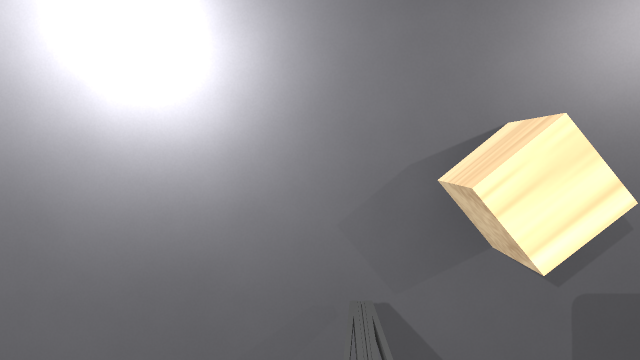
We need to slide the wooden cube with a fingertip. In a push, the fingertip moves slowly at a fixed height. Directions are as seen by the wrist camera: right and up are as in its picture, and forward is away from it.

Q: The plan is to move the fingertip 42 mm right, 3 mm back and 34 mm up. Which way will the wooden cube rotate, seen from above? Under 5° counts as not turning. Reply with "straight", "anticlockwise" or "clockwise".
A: straight
